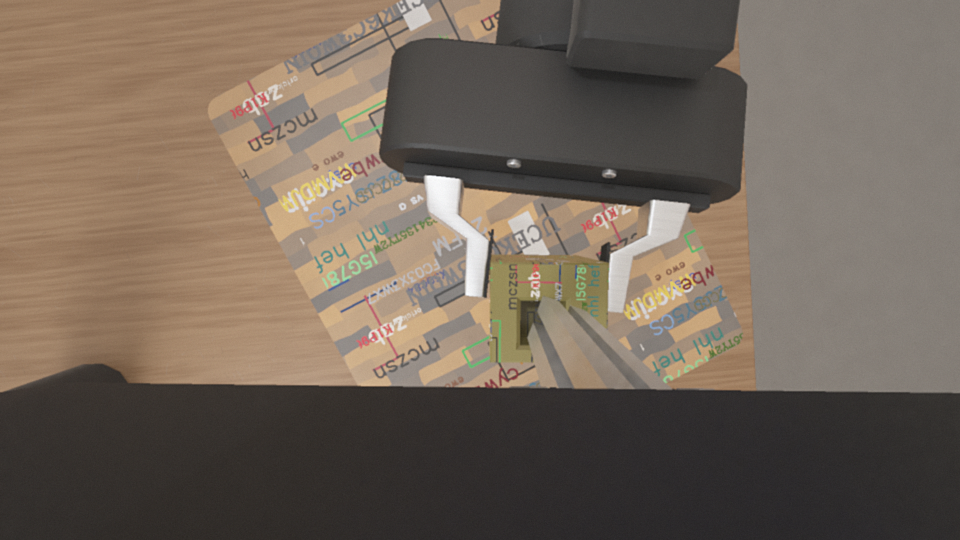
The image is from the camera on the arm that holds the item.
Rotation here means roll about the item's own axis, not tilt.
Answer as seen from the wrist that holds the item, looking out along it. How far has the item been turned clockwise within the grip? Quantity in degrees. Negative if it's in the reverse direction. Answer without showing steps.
19
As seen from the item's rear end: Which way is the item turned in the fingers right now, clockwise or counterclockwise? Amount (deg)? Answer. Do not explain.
Clockwise, 19°
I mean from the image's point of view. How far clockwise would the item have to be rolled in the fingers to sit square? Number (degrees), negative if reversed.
-19
